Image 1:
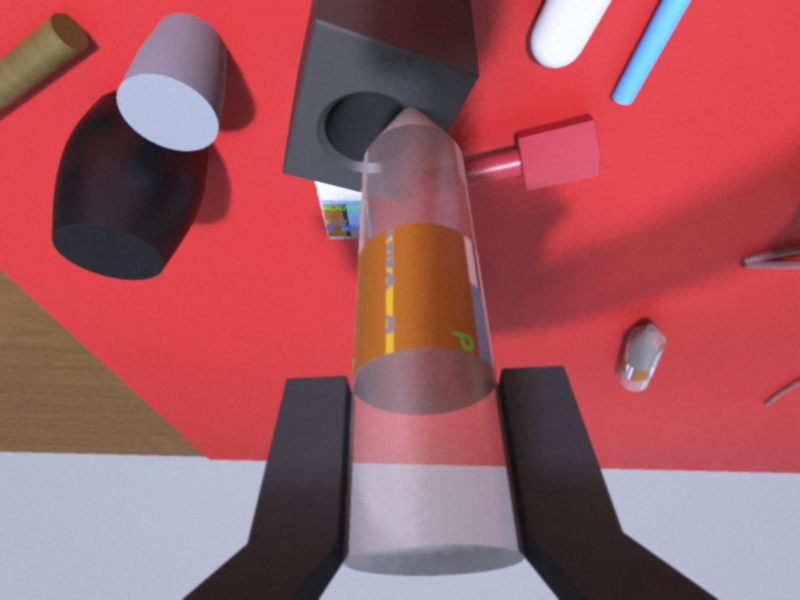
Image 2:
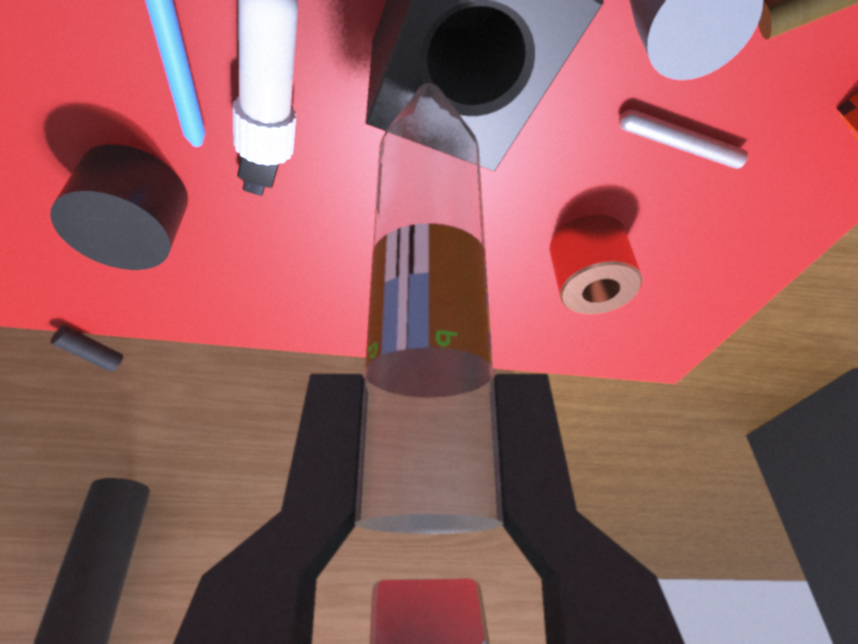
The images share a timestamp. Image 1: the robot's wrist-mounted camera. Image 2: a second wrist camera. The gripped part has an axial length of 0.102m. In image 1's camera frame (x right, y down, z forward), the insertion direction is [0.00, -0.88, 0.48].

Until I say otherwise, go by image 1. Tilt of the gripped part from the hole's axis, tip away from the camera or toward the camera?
Away

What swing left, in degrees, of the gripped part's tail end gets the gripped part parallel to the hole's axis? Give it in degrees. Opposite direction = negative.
1

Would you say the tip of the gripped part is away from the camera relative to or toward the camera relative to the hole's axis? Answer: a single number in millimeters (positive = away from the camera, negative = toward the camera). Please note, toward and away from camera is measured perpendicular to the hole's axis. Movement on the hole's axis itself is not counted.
-7.7

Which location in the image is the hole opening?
(368, 136)

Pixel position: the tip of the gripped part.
(410, 117)

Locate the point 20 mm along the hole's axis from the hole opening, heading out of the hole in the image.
(366, 192)

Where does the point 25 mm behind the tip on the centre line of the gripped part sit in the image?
(413, 180)

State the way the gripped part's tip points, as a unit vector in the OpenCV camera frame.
[-0.02, -0.80, 0.61]

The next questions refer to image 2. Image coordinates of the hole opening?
(476, 63)

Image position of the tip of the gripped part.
(429, 93)

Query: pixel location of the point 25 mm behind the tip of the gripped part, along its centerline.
(429, 166)

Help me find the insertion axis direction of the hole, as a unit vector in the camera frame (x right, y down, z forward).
[-0.02, -0.80, 0.60]

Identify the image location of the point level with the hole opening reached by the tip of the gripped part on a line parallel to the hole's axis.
(428, 90)

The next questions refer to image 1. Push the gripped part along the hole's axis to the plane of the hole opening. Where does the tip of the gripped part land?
(410, 113)

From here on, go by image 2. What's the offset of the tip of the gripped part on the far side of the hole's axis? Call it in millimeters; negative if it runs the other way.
5.1

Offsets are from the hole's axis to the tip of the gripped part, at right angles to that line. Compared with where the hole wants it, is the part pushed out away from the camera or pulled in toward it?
Pushed out
